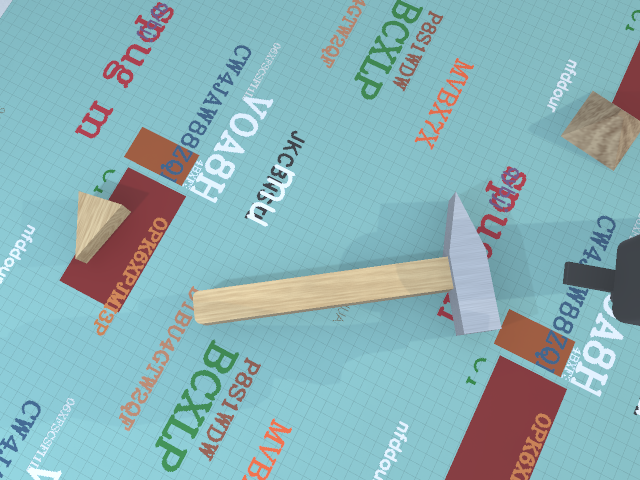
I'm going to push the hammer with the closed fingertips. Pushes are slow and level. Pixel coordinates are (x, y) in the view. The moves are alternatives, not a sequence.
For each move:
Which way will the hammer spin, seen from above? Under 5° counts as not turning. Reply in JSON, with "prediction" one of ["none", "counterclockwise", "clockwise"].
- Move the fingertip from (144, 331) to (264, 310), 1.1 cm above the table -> {"prediction": "none"}
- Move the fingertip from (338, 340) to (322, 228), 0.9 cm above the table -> {"prediction": "clockwise"}
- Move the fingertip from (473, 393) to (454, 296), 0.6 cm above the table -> {"prediction": "none"}
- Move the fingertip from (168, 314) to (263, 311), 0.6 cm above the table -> {"prediction": "none"}
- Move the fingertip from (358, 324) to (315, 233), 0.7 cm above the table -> {"prediction": "clockwise"}
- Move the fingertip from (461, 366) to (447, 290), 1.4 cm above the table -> {"prediction": "none"}
